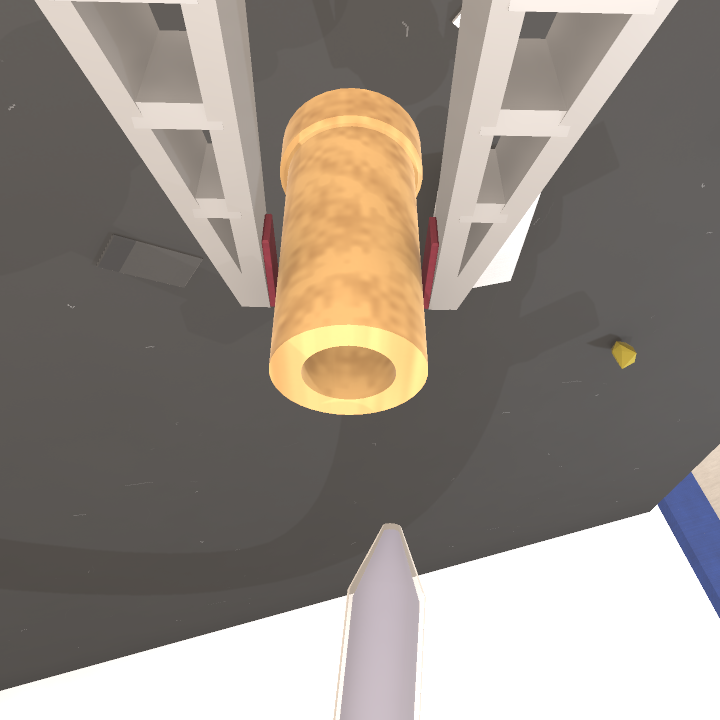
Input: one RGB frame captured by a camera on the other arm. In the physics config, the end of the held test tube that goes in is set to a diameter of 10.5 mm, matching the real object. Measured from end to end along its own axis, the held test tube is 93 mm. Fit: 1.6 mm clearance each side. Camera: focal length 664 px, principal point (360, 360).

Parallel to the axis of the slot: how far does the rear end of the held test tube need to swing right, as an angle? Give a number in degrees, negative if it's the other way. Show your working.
Tip at (391, 526)
20 mm back along its center line: (379, 680)
If it were straight, that would be at (396, 680)
The difference has a component of 16.3 px left
At about 8.02 px/mm, that's 16.3 / 8.02 = 2.0 mm
Its rear end leans asin(2.0 / 20) = 6° that way, so its tip points right
Answer: 6
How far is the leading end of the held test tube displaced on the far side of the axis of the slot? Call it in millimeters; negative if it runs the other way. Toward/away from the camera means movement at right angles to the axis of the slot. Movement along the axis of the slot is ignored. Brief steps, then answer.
Tip at (391, 526), slot at (348, 374)
Gap along the axis ≈ 18.7 mm
Pushed straight in, it lands at (388, 413)
Its miss has a component of 39.3 px to the far side
Scale that way ≈ 3.55 px/mm
Offset = 39.3 / 3.55 = 11.1 mm
Answer: 11.1
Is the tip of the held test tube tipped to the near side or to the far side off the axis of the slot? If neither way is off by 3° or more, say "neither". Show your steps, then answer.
Tip at (391, 526)
20 mm back along its center line: (379, 680)
If it were straight, that would be at (396, 680)
The difference has a component of 0.4 px to the far side
At about 1.51 px/mm, that's 0.4 / 1.51 = 0.3 mm
Its rear end leans asin(0.3 / 20) = 1° that way, so its tip points to the near side
Answer: neither
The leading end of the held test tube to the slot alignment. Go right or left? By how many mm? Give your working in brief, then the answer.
Tip at (391, 526), slot at (348, 374)
Gap along the axis ≈ 18.7 mm
Pushed straight in, it lands at (388, 413)
Its miss has a component of 39.8 px right
Scale that way ≈ 6.6 px/mm
Offset = 39.8 / 6.6 = 6.0 mm
Answer: left, 6.0 mm
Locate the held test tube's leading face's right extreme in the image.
(401, 527)
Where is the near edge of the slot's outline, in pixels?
(347, 345)
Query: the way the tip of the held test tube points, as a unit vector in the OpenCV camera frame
[0.10, -0.82, 0.57]
